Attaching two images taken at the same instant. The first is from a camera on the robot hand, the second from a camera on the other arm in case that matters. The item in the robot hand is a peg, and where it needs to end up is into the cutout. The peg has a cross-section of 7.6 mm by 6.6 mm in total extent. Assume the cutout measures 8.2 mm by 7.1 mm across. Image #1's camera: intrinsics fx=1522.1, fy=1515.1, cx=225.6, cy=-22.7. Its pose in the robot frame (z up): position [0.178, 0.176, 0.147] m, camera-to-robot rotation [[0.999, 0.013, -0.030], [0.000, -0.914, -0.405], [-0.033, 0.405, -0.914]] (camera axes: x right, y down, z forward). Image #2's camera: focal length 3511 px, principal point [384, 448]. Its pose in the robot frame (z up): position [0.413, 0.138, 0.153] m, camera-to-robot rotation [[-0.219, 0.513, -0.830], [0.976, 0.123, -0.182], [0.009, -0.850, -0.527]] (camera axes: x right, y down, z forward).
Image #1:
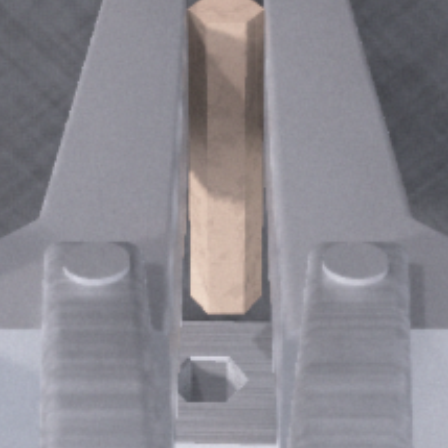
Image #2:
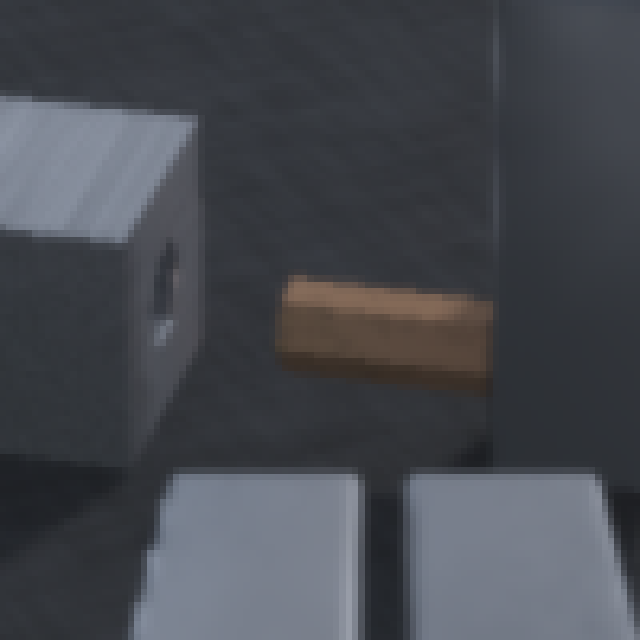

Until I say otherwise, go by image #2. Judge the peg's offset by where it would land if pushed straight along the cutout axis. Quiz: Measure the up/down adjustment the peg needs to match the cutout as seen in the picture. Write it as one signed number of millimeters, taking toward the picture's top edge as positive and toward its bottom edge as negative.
+1.5 mm
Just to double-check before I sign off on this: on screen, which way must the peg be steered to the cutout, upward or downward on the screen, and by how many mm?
Upward, 1.5 mm
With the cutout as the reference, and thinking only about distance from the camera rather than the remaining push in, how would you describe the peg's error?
Closer to the camera than the target
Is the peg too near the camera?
Yes
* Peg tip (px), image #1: [226, 295]
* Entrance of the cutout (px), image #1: [207, 378]
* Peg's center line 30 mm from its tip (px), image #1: [226, 47]
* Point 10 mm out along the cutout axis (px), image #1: [207, 304]
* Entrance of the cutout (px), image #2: [165, 292]
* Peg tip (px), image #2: [287, 324]
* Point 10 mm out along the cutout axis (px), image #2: [283, 306]
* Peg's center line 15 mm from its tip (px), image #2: [468, 346]
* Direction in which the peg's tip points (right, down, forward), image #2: [-0.98, -0.12, 0.18]
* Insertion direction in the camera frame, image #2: [-0.98, -0.12, 0.18]
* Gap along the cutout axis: 10.8 mm
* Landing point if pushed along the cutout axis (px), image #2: [158, 309]
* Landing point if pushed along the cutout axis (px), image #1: [226, 376]
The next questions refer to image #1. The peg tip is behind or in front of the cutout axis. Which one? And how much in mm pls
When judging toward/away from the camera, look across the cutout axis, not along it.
Behind, 0.5 mm
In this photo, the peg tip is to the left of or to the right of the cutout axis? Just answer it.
Right
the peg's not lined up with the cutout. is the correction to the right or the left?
to the left
